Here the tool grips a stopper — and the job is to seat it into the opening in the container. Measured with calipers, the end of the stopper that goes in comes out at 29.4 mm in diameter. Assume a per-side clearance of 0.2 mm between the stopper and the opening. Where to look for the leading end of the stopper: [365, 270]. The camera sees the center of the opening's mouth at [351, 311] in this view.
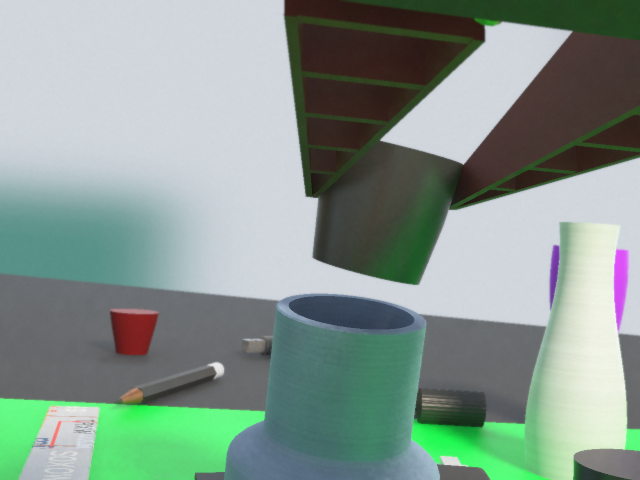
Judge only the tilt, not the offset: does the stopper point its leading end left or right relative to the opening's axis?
Left
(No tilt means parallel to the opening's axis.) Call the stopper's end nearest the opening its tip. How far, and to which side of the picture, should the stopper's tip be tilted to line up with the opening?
7.2° to the right
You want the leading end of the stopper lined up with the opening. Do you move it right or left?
Left
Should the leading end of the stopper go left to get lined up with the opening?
Yes
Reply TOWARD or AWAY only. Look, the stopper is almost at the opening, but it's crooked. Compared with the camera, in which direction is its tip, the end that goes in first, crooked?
TOWARD
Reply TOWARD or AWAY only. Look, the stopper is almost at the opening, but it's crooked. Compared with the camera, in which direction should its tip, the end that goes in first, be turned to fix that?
AWAY
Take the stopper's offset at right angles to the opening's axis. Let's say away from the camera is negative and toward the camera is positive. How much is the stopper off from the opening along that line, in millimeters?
+4 mm
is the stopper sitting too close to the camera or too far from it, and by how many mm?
too close to the camera, 4 mm
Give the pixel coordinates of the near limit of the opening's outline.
[349, 327]
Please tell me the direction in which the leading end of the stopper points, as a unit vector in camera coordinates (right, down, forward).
[-0.24, 0.97, 0.06]
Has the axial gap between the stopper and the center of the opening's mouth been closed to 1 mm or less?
No
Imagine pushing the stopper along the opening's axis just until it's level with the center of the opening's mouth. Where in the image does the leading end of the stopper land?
[360, 316]
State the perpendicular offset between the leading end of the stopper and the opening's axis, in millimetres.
4 mm
